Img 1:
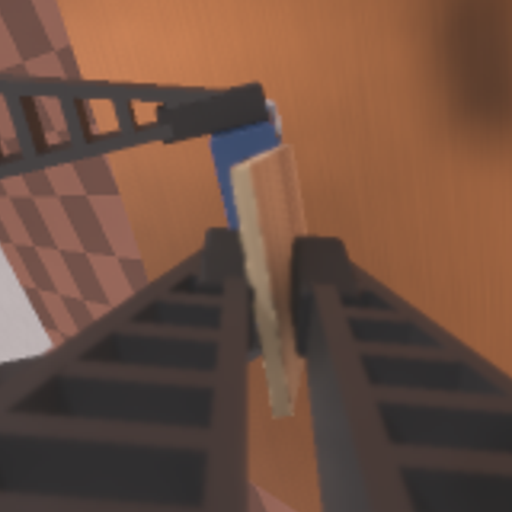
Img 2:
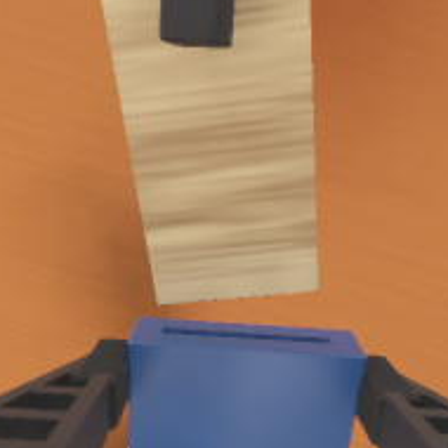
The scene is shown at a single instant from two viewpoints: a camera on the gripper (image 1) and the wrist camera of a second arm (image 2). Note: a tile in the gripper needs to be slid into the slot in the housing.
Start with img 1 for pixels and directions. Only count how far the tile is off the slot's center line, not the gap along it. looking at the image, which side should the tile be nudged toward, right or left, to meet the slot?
left
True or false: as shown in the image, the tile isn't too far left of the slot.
True
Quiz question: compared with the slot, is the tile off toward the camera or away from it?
Toward it
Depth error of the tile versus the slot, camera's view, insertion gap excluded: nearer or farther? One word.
nearer
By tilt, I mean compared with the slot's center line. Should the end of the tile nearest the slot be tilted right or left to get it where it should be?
left
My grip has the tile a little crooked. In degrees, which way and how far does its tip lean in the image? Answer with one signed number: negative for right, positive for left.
-6°
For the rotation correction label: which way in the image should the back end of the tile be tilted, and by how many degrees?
Right, 6°
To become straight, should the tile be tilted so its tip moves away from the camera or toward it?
It should be tilted so its tip moves toward the camera.
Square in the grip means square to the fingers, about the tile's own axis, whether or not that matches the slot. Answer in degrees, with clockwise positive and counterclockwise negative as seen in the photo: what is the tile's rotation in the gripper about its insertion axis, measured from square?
-15°
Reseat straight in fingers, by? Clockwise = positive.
+15°
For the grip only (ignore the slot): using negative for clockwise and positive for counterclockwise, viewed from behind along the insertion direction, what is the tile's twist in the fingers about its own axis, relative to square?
15°
